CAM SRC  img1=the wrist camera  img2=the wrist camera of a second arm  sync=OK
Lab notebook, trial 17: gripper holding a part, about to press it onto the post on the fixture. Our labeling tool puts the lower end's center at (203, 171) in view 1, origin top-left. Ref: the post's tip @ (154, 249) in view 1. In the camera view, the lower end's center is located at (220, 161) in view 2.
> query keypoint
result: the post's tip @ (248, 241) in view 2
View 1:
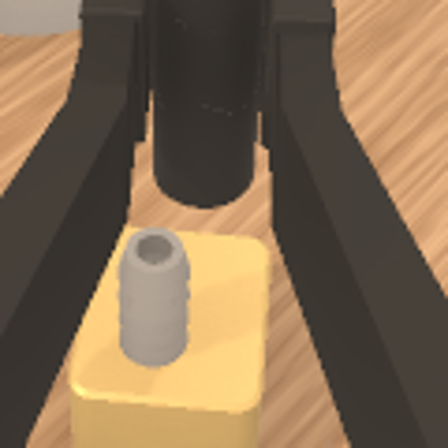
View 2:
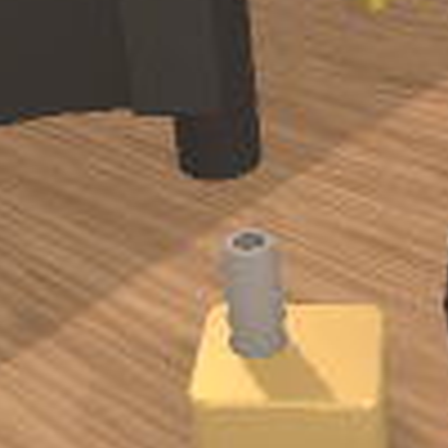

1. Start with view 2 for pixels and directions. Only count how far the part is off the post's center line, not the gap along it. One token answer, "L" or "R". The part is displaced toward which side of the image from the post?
L

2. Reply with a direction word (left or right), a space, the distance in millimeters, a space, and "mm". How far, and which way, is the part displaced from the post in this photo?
left 3.8 mm

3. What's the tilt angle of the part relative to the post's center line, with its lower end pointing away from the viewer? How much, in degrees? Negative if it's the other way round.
-1

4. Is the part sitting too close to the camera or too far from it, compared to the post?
Too close
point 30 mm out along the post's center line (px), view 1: (155, 122)
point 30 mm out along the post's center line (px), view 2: (234, 106)
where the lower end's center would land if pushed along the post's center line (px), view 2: (231, 263)
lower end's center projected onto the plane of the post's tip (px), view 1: (199, 264)
